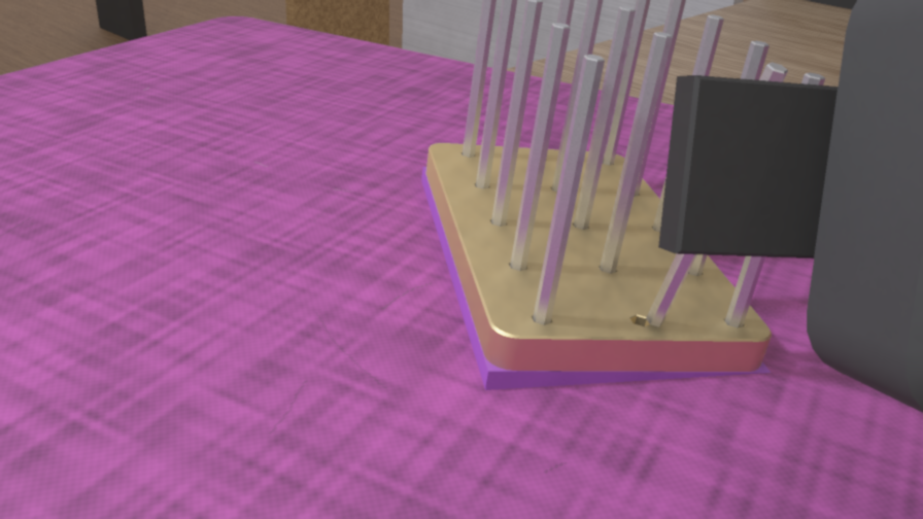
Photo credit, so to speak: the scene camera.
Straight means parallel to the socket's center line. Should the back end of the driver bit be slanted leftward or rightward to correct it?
It should be slanted leftward.

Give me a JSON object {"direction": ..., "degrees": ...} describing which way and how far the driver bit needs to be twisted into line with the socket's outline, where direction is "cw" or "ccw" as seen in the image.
{"direction": "cw", "degrees": 13}

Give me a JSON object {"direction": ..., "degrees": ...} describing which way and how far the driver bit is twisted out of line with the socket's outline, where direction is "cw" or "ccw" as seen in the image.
{"direction": "ccw", "degrees": 13}

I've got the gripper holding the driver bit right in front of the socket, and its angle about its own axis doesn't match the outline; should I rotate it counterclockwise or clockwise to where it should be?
Rotate it 13° clockwise.

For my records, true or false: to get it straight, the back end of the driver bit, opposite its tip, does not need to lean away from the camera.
False

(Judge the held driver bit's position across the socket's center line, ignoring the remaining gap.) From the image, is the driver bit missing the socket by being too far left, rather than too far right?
No

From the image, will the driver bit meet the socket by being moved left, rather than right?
Yes

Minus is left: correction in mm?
-3.8 mm
